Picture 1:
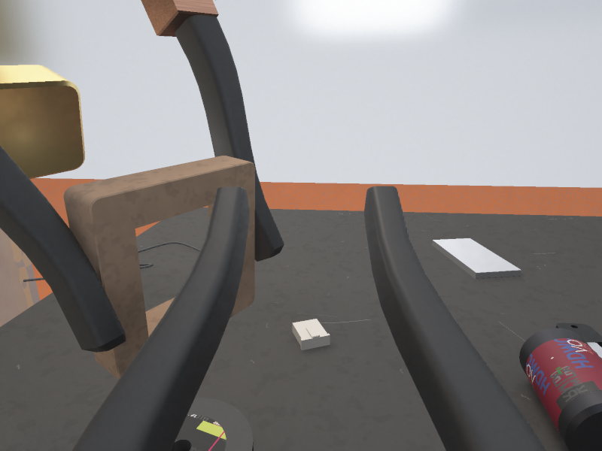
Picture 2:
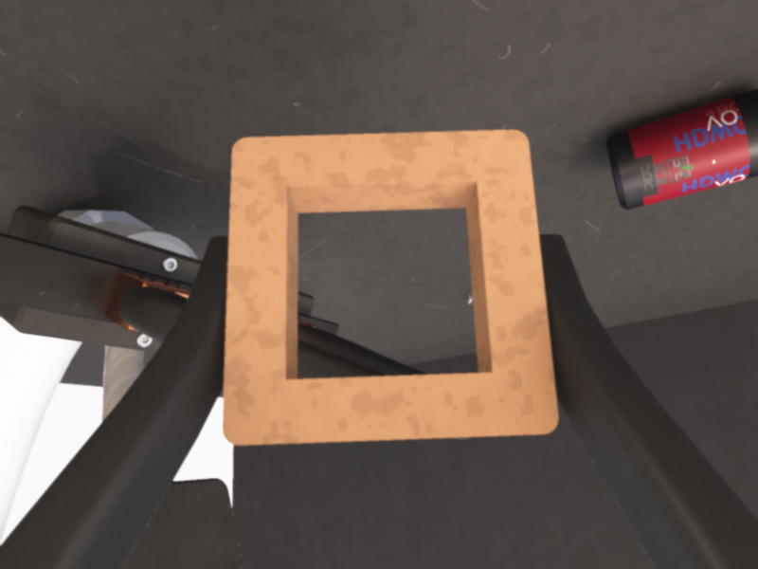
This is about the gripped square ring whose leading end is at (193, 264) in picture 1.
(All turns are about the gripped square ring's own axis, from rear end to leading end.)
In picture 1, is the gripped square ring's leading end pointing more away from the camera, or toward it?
toward
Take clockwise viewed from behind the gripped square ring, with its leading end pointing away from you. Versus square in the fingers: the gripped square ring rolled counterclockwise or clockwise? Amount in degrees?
2° counterclockwise
